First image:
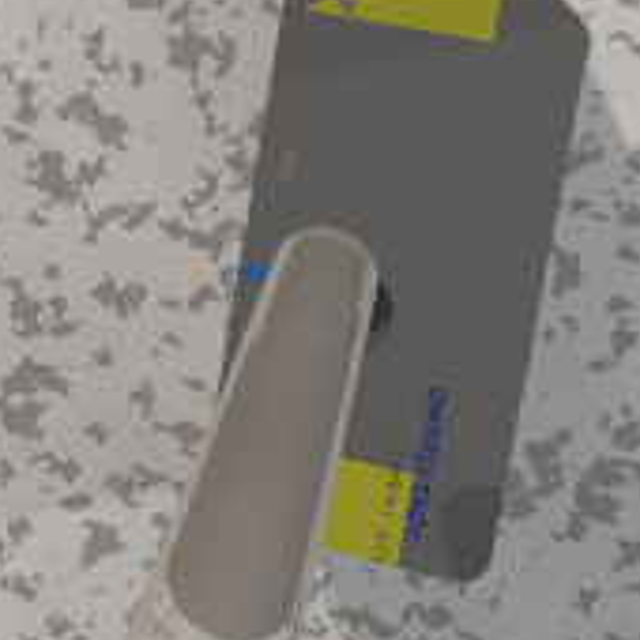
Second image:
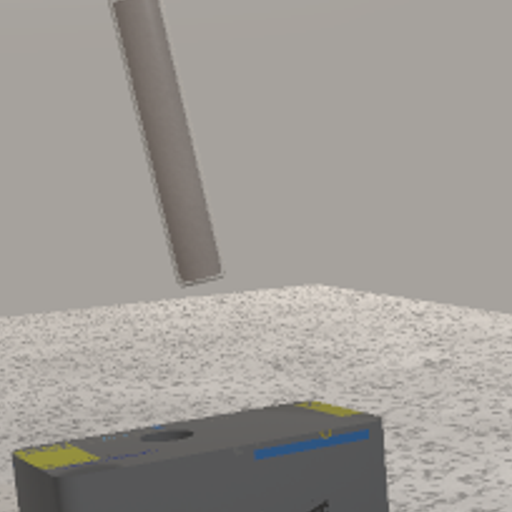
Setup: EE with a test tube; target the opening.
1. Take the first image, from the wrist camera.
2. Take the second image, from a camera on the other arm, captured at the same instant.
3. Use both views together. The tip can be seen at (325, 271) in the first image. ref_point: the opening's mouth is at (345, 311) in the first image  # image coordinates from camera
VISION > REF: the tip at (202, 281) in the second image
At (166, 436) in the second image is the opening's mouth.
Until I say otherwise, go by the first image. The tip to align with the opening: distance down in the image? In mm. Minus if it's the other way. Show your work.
Tip at (325, 271), opening at (345, 311)
Gap along the axis ≈ 27.3 mm
Pushed straight in, it lands at (336, 204)
Its miss has a component of 106.1 px up in the image
Scale that way ≈ 9.1 px/mm
Offset = 106.1 / 9.1 = 11.7 mm
So: 11.7
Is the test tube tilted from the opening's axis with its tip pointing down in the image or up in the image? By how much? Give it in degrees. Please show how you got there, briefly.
Tip at (325, 271)
50 mm back along its center line: (235, 569)
If it were straight, that would be at (292, 484)
The difference has a component of 94.2 px down in the image
At about 15.53 px/mm, that's 94.2 / 15.53 = 6.1 mm
Its rear end leans asin(6.1 / 50) = 7° that way, so its tip points up in the image
So: Up, 7°
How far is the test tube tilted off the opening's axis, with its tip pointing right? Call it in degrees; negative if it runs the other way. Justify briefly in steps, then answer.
Tip at (325, 271)
50 mm back along its center line: (235, 569)
If it were straight, that would be at (292, 484)
The difference has a component of 57.0 px left
At about 16.18 px/mm, that's 57.0 / 16.18 = 3.5 mm
Its rear end leans asin(3.5 / 50) = 4° that way, so its tip points right
So: 4
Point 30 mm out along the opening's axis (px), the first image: (335, 406)
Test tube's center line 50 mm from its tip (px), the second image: (137, 8)
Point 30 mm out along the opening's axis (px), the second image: (150, 274)
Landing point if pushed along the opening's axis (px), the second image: (216, 424)
